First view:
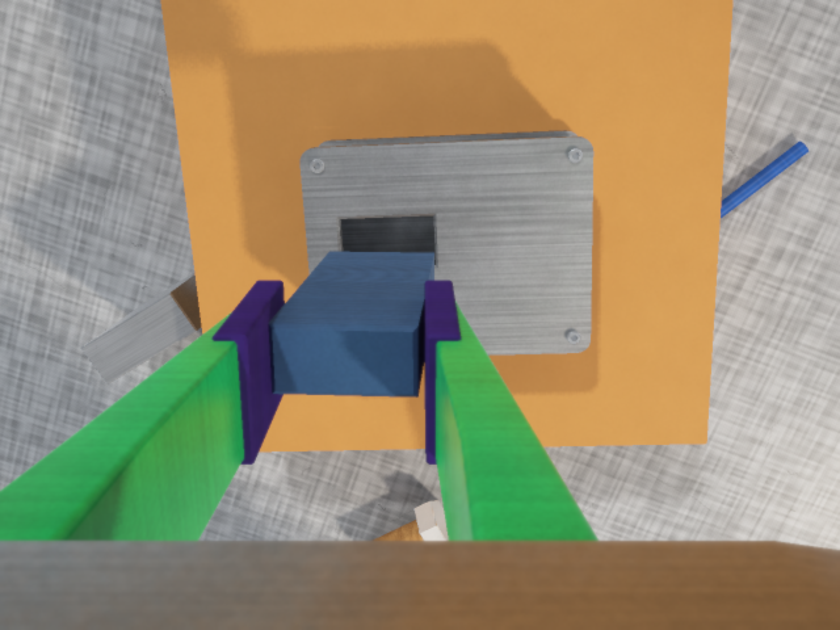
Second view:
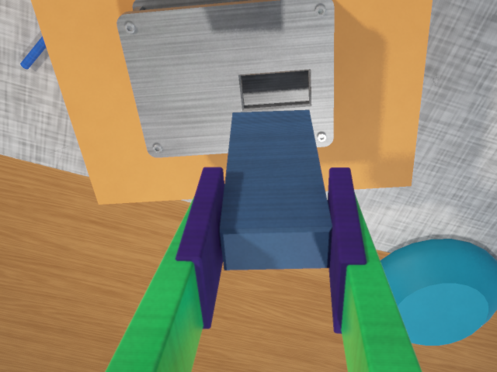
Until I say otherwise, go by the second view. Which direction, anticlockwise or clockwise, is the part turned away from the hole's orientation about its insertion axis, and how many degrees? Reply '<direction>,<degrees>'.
clockwise,3
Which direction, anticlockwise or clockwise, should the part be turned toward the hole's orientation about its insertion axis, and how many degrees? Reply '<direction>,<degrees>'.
anticlockwise,3
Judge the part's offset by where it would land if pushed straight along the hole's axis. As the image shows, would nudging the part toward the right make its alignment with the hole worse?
No
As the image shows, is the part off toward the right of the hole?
No
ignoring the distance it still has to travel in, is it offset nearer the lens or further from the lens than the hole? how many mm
nearer the lens, 2 mm
